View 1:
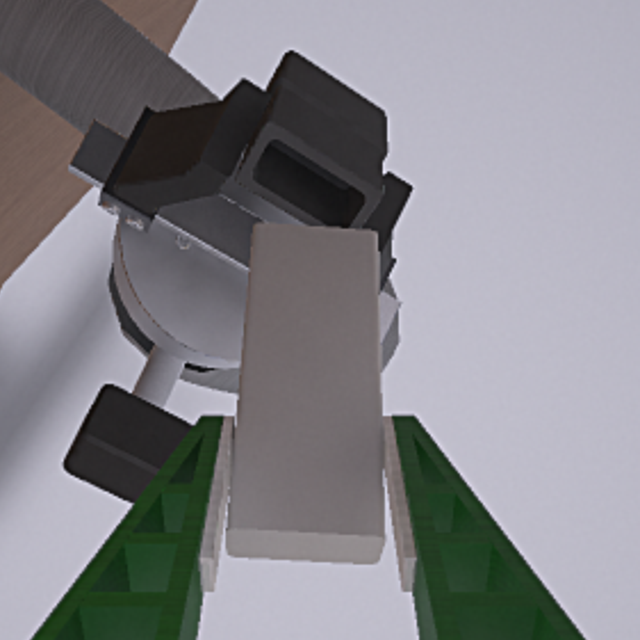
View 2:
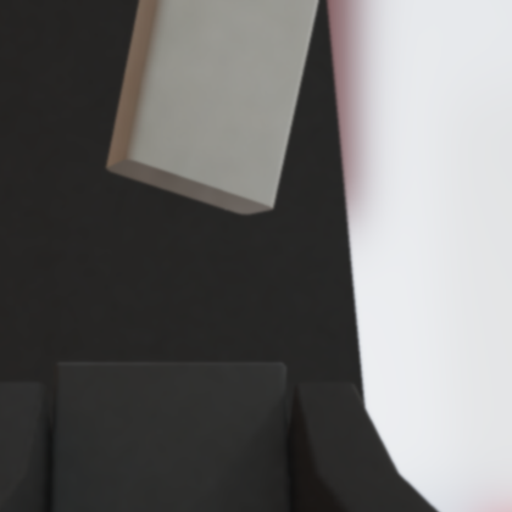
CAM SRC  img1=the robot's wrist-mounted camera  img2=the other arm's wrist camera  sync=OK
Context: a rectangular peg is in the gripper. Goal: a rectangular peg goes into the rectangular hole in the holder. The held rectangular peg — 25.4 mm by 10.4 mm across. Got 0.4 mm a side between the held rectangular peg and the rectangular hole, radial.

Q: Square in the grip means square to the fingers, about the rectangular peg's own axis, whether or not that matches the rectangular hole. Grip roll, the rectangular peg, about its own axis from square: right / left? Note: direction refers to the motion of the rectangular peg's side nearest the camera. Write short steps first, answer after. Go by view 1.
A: Across its tip, its midline runs from [252, 241] to [375, 250]
Square in the fingers, that would run from [252, 244] to [376, 246]
So it's rolled about 4° right
Answer: right
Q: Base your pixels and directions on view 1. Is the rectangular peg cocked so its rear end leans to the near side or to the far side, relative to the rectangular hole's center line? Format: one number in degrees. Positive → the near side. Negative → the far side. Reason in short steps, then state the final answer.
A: Tip at [314, 245]
50 mm back along its center line: [307, 451]
If it were straight, that would be at [296, 373]
The difference has a component of 86.0 px to the far side
At about 5.02 px/mm, that's 86.0 / 5.02 = 17.1 mm
Its rear end leans asin(17.1 / 50) = 20° that way, so its tip points to the near side
Answer: -20
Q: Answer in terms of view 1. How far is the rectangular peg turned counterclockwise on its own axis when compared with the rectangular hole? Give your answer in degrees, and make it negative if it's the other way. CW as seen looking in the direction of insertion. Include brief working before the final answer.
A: Across its tip, its midline runs from [252, 241] to [375, 250]
Matched to the rectangular hole, that would run from [259, 220] to [366, 269]
So it's rolled about 26° counterclockwise
Answer: 26
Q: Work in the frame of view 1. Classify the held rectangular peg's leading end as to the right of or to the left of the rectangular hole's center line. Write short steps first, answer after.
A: Tip at [314, 245], rectangular hole at [309, 187]
Gap along the axis ≈ 30.5 mm
Pushed straight in, it lands at [321, 192]
Its miss has a component of 13.3 px right
Scale that way ≈ 4.29 px/mm
Offset = 13.3 / 4.29 = 3.1 mm
Answer: right
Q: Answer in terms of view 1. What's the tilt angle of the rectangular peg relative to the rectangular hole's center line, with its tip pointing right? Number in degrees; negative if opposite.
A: -5
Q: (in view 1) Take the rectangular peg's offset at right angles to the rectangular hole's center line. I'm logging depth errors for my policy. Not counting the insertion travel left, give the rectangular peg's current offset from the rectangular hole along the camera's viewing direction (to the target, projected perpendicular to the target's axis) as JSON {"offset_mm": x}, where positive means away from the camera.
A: {"offset_mm": 0.8}
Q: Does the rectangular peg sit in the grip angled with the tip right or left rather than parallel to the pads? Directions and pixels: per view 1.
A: right
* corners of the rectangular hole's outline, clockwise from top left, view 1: [272, 135], [369, 196], [343, 235], [248, 177]
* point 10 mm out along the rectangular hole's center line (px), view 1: [306, 202]
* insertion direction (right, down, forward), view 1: [0.06, -0.60, 0.80]
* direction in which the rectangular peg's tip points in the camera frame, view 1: [0.03, -0.84, 0.54]
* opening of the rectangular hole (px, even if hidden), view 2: [170, 378]
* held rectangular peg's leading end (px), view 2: [190, 189]
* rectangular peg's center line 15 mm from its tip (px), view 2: [211, 90]
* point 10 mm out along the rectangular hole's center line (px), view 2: [170, 313]
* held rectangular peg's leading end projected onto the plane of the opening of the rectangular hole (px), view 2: [191, 379]
